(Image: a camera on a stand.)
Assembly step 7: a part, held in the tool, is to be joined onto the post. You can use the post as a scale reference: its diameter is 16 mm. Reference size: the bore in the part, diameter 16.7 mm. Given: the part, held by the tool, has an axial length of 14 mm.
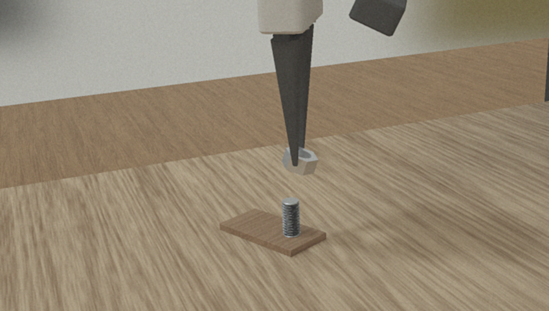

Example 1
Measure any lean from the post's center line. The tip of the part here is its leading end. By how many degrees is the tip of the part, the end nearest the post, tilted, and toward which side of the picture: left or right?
19° to the left

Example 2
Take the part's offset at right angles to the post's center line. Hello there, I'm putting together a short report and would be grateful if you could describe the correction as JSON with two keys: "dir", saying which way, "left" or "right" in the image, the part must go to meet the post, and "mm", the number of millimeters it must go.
{"dir": "left", "mm": 7}

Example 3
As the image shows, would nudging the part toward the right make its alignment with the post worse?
Yes

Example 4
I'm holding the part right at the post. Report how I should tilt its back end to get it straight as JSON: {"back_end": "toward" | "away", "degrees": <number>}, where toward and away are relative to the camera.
{"back_end": "away", "degrees": 5}

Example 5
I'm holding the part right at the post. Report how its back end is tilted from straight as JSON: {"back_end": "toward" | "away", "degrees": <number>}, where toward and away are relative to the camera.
{"back_end": "toward", "degrees": 5}

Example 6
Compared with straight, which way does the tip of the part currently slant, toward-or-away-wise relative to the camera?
Away from the camera
